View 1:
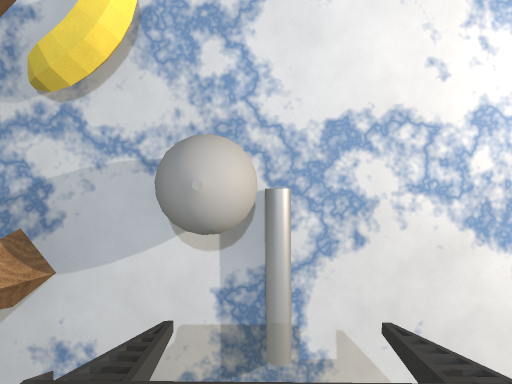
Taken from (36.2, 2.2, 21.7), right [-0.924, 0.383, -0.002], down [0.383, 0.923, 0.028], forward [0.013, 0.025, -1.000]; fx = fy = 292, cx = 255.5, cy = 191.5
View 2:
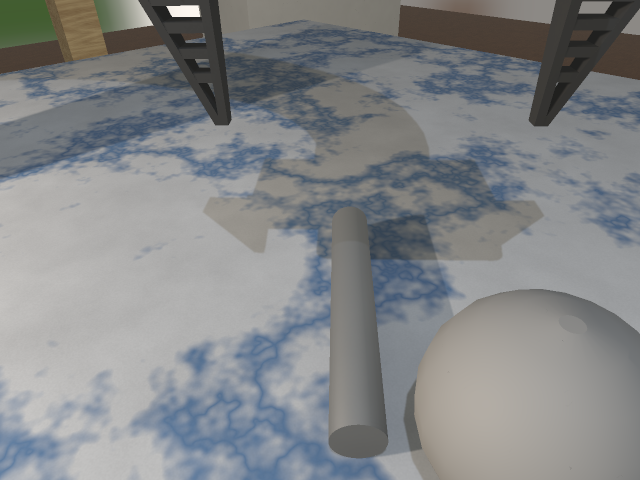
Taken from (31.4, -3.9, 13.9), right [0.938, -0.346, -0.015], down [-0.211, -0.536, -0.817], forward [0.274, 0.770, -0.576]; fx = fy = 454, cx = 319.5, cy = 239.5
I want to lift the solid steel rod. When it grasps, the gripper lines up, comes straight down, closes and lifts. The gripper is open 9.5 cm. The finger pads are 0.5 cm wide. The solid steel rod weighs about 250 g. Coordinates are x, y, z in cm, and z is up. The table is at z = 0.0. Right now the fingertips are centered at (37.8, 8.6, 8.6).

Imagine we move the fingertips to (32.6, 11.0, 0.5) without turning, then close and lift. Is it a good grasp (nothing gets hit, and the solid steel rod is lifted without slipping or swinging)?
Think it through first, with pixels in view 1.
Open fingertips: (283, 276) and (413, 276)
Their height above the table: 0.5 cm
Way in: a finger hits the solid steel rod at (279, 277).
Answer: No.

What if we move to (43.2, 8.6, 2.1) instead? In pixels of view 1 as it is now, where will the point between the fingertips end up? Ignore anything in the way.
(197, 310)
